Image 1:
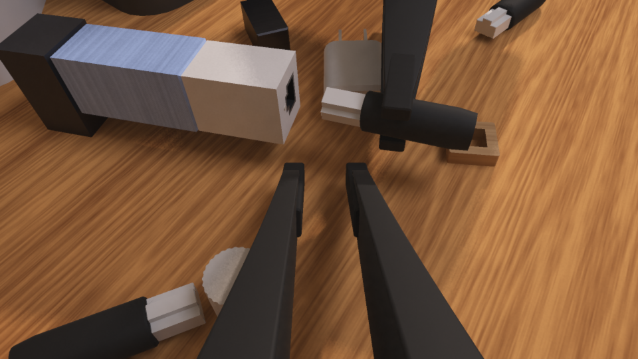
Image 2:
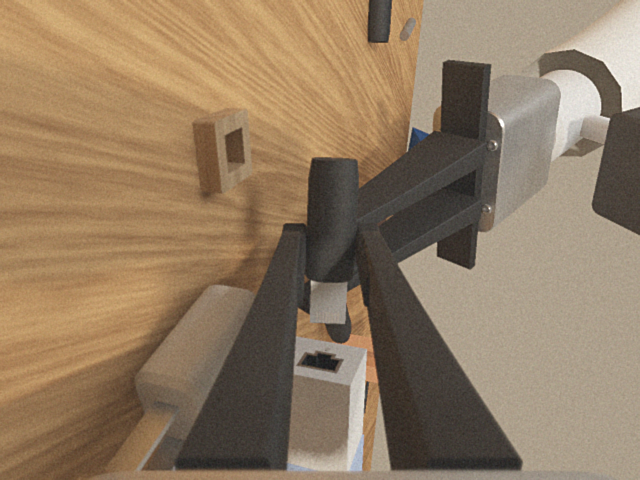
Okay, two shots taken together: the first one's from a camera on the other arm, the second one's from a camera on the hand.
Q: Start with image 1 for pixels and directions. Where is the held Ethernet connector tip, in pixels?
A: [325, 103]
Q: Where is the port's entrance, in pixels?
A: [291, 93]
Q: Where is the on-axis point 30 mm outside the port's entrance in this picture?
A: [368, 104]
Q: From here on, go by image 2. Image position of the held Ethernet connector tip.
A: [327, 319]
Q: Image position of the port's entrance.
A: [320, 362]
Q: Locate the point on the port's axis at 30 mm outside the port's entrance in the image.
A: [322, 280]
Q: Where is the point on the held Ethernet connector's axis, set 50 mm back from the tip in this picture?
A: [334, 169]
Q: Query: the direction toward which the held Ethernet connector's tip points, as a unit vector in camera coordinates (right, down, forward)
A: [-0.04, 0.97, 0.25]
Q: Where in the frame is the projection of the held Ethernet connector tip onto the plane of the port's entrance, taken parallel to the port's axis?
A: [326, 357]
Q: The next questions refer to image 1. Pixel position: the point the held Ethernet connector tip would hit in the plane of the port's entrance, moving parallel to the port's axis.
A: [288, 97]
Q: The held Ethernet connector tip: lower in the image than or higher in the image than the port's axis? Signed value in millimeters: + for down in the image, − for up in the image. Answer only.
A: 1.6
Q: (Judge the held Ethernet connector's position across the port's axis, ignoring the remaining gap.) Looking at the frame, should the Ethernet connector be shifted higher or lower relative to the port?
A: Higher
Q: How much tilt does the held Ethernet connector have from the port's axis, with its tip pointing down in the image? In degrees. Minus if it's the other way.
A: -3
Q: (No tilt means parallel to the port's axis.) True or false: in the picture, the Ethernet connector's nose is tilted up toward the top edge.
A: True
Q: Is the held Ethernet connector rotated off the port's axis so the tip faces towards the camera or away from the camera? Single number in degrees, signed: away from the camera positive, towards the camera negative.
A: 3
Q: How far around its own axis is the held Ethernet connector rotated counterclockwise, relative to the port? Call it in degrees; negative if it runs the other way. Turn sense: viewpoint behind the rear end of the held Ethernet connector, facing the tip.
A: 18
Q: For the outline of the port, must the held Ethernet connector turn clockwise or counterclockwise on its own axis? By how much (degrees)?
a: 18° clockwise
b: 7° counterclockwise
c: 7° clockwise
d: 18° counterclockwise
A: a
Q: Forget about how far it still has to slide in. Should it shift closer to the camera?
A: No
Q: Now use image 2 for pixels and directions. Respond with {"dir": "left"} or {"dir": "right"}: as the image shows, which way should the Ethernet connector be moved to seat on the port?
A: {"dir": "left"}
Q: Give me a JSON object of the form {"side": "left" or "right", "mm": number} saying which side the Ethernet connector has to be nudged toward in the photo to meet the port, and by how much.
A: {"side": "left", "mm": 2.0}
